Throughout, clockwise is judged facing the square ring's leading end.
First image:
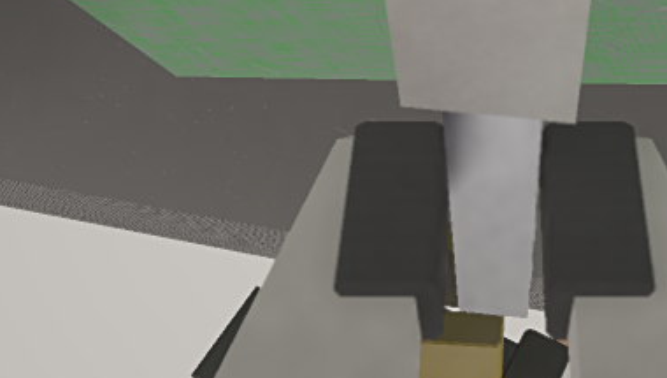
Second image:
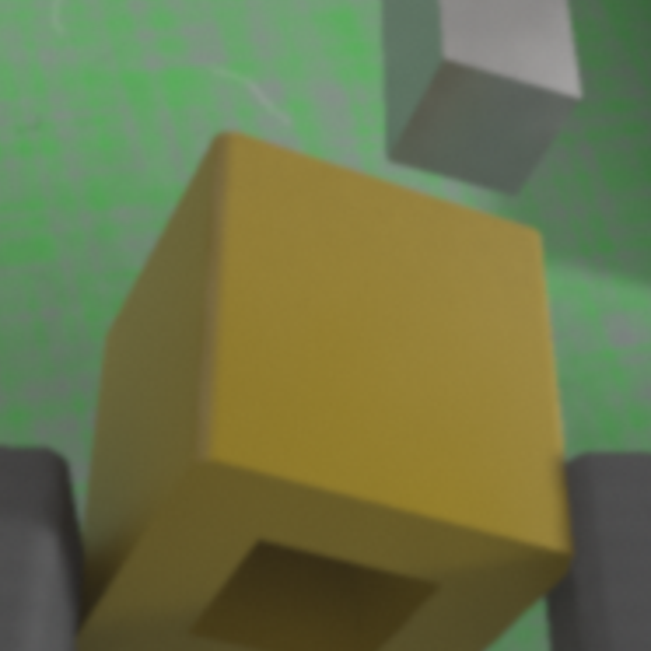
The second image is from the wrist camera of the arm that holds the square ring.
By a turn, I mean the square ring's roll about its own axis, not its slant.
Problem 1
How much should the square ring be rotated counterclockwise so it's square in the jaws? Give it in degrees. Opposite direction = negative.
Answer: -24
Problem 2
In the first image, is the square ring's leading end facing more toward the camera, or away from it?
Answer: Toward
